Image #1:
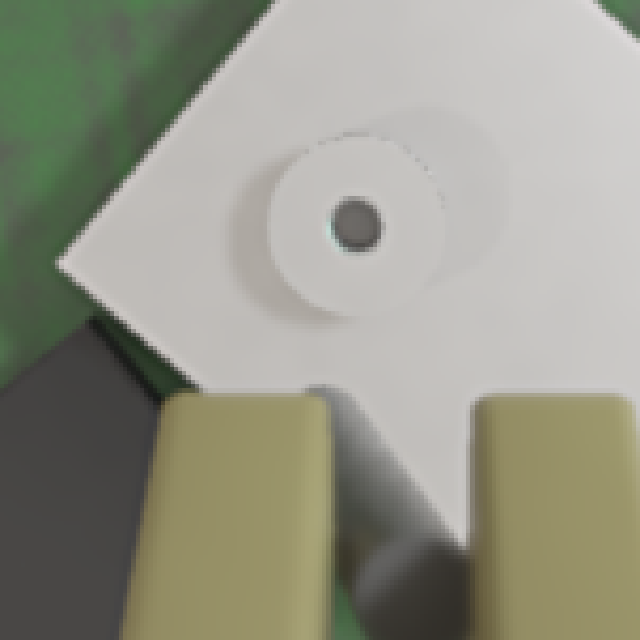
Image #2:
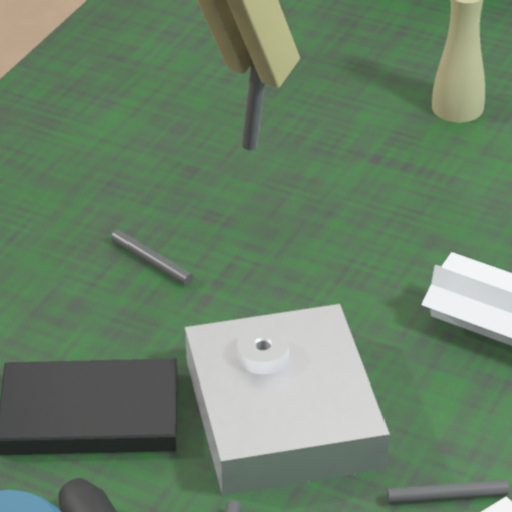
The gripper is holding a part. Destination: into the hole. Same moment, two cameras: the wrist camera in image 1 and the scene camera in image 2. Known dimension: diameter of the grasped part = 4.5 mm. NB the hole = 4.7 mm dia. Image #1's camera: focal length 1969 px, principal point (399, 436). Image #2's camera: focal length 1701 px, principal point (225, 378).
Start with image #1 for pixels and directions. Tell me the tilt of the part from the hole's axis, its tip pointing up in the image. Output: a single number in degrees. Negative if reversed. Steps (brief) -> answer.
Tip at (322, 428)
30 mm back along its center line: (398, 562)
If it were straight, that would be at (291, 568)
The difference has a component of 4.0 px up in the image
At about 26.63 px/mm, that's 4.0 / 26.63 = 0.2 mm
Its tail end leans asin(0.2 / 30) = 0° that way
Answer: 0
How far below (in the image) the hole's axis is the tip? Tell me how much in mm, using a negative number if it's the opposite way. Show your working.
Tip at (322, 428), hole at (356, 227)
Gap along the axis ≈ 77.8 mm
Pushed straight in, it lands at (355, 280)
Its miss has a component of 53.7 px down in the image
Scale that way ≈ 11.14 px/mm
Offset = 53.7 / 11.14 = 4.8 mm
Answer: 4.8
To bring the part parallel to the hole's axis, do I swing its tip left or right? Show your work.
Tip at (322, 428)
30 mm back along its center line: (398, 562)
If it were straight, that would be at (291, 568)
The difference has a component of 107.4 px right
At about 27.18 px/mm, that's 107.4 / 27.18 = 4.0 mm
Its tail end leans asin(4.0 / 30) = 8° that way, so its tip points left
Answer: right
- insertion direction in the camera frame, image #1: [0.00, -0.17, 0.98]
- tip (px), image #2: (249, 144)
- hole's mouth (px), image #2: (262, 344)
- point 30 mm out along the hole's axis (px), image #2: (262, 269)
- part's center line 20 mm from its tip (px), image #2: (256, 86)
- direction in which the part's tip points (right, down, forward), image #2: [-0.08, 0.67, 0.74]
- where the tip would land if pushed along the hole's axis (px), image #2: (253, 353)
